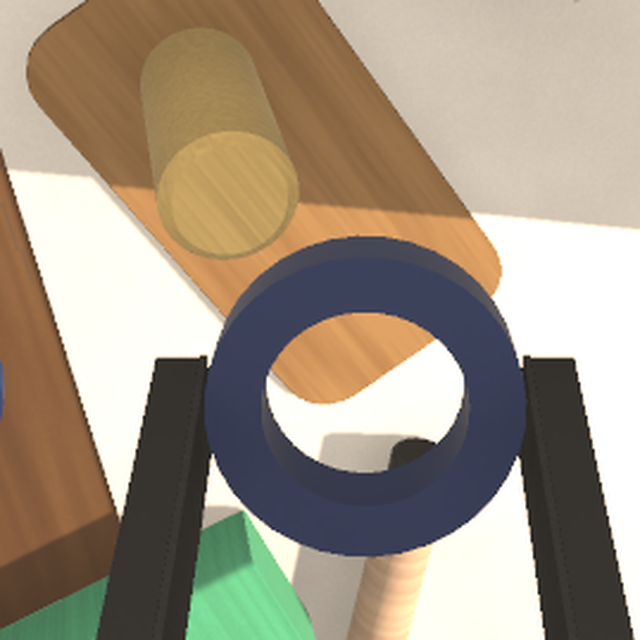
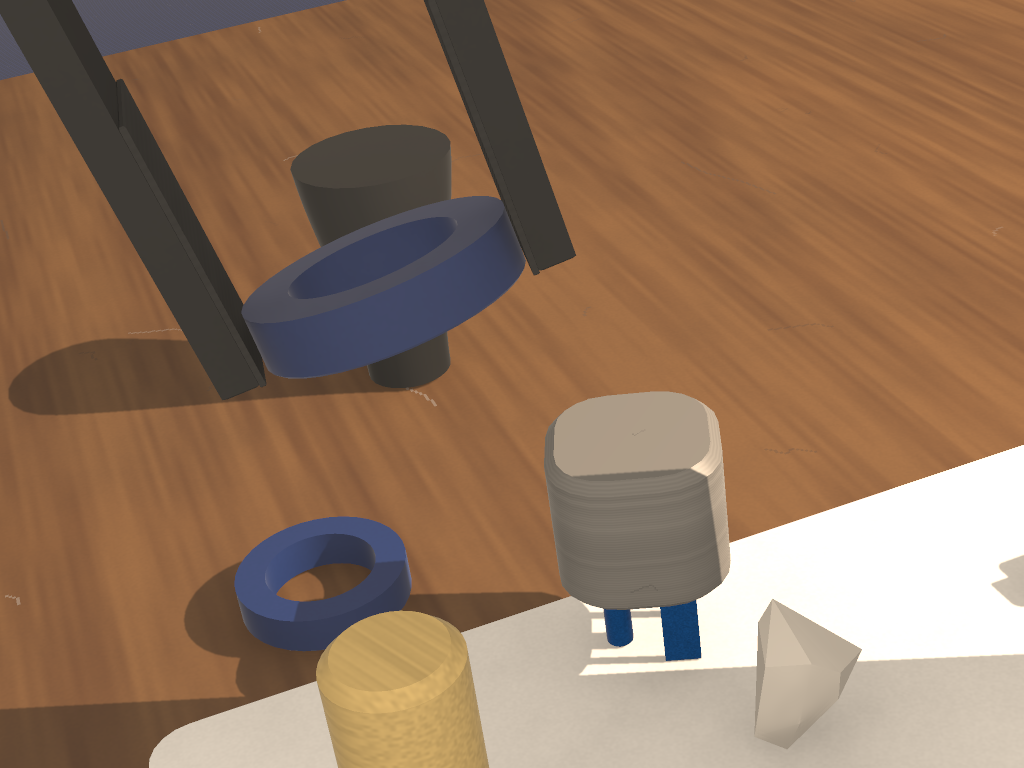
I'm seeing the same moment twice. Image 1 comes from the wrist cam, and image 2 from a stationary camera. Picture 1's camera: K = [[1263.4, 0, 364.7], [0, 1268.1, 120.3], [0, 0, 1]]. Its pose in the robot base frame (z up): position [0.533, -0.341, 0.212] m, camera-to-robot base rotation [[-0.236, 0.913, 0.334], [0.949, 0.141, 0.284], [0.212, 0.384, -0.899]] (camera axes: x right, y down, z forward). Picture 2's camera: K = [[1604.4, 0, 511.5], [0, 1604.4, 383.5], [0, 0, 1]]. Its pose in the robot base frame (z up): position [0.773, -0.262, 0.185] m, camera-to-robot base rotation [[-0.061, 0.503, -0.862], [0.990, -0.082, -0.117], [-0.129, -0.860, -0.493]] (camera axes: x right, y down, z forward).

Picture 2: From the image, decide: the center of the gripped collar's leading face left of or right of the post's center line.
right
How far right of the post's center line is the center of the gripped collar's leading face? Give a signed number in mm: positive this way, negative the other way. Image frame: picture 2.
9
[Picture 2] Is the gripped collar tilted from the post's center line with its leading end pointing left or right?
right
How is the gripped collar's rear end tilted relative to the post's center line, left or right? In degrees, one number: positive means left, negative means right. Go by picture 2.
12
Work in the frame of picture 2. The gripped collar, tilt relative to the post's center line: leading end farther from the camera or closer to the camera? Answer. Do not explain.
closer
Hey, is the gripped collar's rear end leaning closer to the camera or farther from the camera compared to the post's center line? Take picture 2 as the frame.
farther
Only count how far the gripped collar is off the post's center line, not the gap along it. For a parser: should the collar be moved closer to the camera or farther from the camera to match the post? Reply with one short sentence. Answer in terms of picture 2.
It should be moved closer to the camera.
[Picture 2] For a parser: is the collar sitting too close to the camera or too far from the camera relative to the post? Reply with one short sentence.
It is too far from the camera.
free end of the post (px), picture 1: (230, 203)
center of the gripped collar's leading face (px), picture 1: (365, 381)
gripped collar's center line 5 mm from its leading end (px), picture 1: (365, 401)
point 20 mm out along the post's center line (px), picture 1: (248, 272)
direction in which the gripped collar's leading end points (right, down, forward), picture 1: [0.00, -0.22, 0.98]
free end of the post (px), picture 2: (389, 649)
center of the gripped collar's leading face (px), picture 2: (396, 311)
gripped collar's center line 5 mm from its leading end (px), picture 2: (379, 273)
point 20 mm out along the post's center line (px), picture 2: (362, 526)
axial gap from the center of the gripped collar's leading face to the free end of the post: 48 mm
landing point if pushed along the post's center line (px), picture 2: (455, 629)
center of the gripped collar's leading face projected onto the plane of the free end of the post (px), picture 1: (293, 189)
